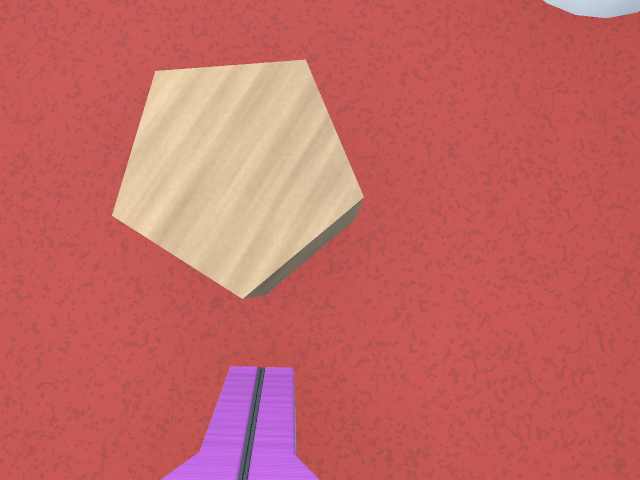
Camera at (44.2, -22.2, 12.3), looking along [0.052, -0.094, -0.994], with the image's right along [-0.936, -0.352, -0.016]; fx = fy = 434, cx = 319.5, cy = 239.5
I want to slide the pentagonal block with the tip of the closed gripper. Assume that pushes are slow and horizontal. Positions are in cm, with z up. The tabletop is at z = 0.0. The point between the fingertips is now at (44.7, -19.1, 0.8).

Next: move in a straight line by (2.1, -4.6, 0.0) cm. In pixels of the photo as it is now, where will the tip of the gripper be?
(254, 197)

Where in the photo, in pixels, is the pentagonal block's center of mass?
(249, 184)

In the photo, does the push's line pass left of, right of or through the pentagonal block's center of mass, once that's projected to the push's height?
Through it

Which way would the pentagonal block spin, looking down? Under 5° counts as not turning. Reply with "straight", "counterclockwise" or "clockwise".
straight

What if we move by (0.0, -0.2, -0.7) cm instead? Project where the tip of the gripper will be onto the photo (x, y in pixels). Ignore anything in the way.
(269, 380)

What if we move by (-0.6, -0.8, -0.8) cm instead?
(299, 365)

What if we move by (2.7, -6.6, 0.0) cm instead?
(258, 123)
